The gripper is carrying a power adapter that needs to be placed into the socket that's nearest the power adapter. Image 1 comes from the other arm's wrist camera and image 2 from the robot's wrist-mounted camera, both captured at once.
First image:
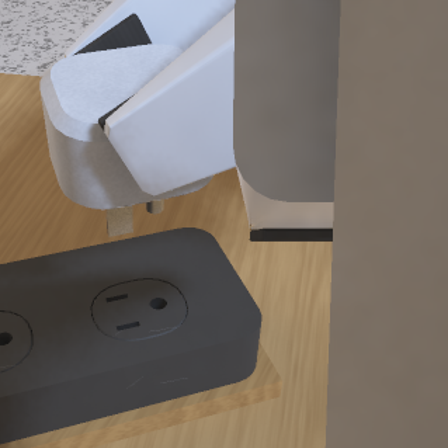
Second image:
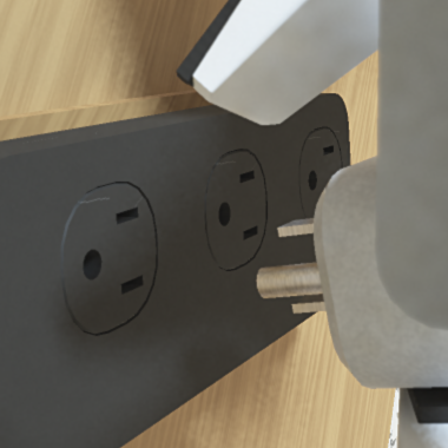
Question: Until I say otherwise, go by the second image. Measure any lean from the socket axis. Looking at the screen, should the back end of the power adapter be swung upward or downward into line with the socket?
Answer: downward
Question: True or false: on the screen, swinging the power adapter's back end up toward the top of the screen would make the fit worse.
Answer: True
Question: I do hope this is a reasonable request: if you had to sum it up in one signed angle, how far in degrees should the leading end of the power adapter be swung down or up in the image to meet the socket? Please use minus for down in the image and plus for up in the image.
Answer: +8°
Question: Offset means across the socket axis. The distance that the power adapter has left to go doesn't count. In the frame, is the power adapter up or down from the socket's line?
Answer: It's down from the line in the frame.
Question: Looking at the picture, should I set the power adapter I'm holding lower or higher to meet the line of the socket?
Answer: higher
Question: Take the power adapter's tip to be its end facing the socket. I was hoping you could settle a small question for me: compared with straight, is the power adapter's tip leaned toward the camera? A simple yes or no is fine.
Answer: No
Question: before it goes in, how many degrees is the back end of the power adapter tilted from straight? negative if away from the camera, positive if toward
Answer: +2°
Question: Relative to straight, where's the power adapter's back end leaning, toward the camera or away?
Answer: It's leaning toward the camera.
